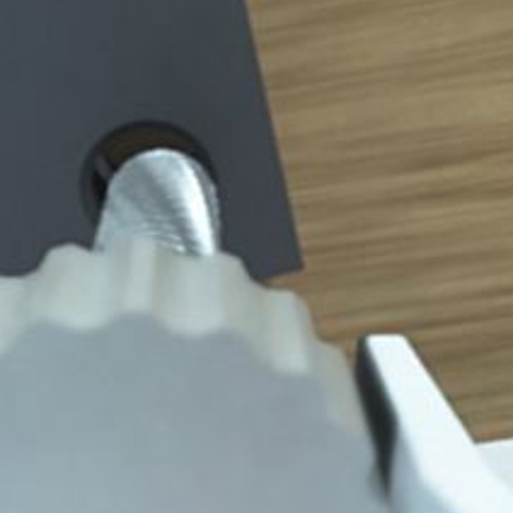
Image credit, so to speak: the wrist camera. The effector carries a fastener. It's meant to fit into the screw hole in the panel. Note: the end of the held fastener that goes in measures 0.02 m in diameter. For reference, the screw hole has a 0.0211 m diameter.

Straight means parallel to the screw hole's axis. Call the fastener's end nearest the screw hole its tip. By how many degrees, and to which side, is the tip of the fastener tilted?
2° to the right
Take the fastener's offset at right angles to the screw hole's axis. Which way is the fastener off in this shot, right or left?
It's off to the right.
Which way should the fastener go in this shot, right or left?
It should go left.
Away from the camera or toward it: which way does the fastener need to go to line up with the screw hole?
toward
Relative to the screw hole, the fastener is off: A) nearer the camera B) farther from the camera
B
